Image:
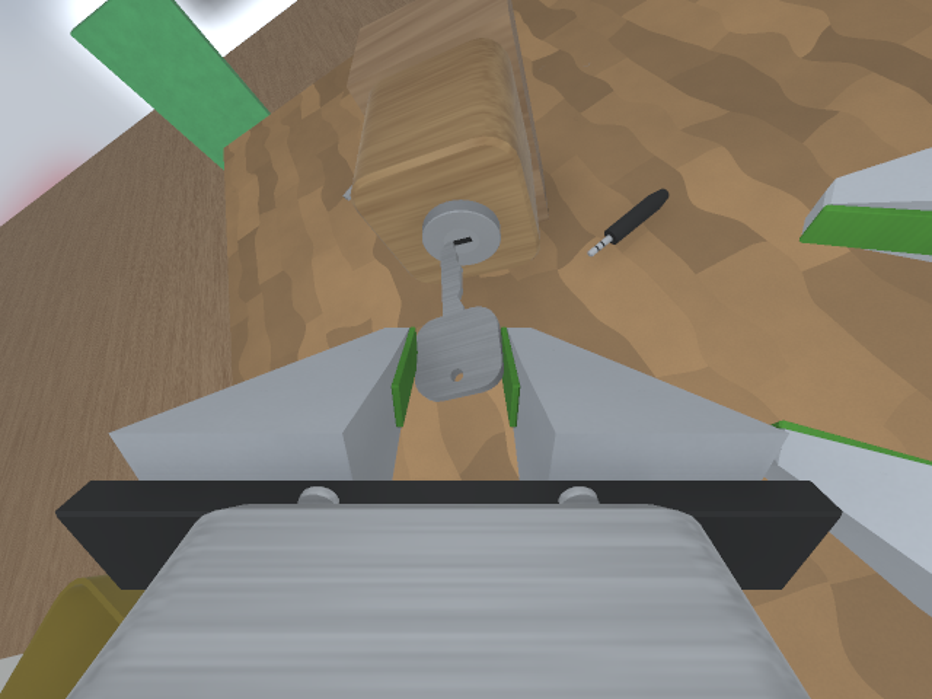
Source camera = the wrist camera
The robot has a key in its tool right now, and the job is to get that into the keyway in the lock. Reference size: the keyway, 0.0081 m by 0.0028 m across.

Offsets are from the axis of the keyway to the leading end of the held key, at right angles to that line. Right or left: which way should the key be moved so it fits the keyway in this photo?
right

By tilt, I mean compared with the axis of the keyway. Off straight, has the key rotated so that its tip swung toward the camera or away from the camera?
Away from the camera

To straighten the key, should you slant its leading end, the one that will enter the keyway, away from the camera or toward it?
toward

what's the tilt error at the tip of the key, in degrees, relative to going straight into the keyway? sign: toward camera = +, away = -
-6°

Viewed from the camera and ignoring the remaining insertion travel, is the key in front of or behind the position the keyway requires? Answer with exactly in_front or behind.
in_front

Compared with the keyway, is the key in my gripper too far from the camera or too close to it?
It's too close to the camera.

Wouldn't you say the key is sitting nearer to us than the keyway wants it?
Yes

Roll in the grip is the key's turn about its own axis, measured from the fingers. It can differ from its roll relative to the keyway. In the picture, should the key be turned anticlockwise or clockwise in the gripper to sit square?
clockwise

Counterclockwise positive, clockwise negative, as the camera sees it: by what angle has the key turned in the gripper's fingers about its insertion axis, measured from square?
22°

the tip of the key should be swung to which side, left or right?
right

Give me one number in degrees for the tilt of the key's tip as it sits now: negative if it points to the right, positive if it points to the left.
+4°

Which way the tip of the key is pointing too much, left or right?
It points too much to the left.
